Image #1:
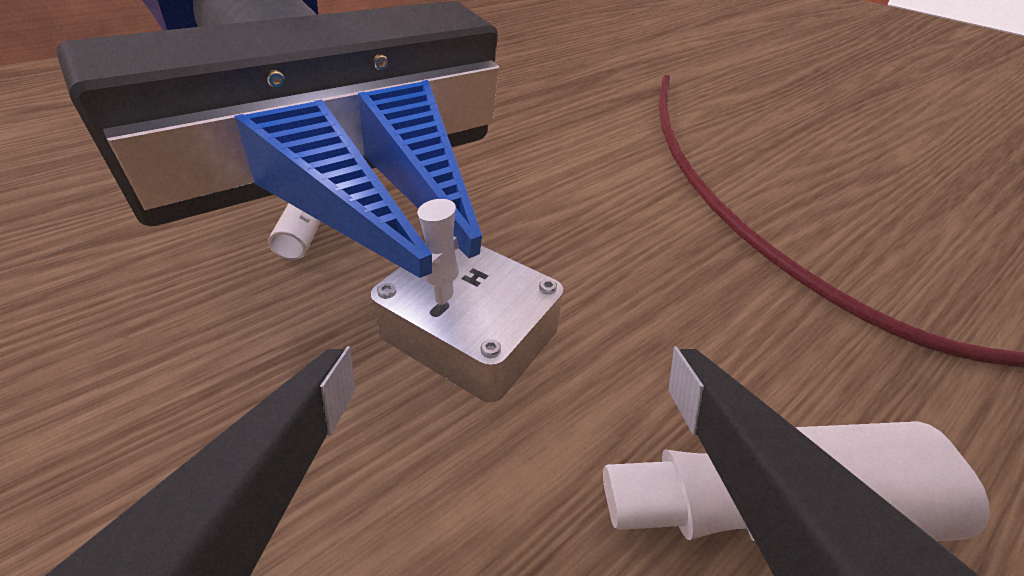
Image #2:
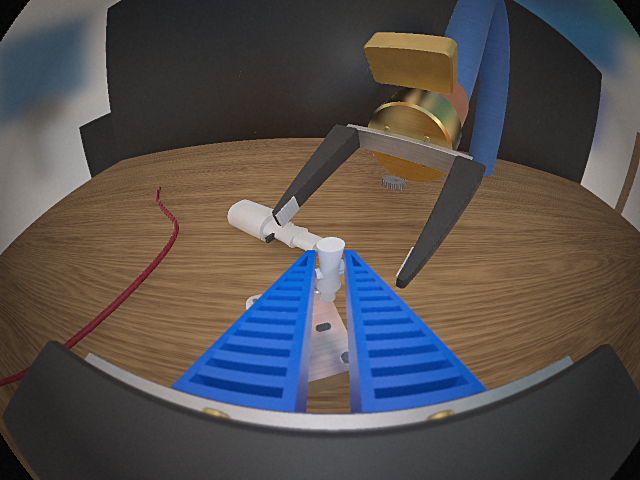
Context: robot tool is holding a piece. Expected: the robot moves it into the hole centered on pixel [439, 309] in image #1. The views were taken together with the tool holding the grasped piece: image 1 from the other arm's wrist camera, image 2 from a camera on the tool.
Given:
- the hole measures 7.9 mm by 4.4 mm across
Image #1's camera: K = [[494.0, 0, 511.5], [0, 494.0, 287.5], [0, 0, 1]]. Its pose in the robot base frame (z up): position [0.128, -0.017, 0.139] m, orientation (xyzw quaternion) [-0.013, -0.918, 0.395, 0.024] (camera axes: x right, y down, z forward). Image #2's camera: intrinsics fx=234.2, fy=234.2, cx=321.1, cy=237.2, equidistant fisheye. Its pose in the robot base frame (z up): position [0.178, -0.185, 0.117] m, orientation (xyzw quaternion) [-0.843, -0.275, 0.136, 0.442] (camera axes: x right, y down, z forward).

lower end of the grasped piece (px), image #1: [444, 298]
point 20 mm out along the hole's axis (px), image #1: [435, 263]
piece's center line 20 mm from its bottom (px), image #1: [440, 247]
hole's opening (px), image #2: [323, 327]
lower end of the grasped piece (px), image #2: [327, 300]
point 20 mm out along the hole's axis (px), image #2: [324, 301]
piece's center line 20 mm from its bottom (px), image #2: [329, 268]
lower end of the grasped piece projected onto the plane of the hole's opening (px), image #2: [327, 315]
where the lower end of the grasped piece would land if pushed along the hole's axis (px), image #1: [446, 324]
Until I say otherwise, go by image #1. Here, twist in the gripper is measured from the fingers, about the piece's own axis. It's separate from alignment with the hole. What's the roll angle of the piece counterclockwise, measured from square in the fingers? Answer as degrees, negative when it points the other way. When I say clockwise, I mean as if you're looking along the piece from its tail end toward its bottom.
19
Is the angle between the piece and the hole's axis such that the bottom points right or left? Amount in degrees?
0°
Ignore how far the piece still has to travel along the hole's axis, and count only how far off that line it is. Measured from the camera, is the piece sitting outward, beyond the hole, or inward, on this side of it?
Inward
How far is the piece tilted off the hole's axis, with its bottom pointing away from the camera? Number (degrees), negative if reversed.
0
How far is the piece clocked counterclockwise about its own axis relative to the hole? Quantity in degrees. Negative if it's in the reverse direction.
0
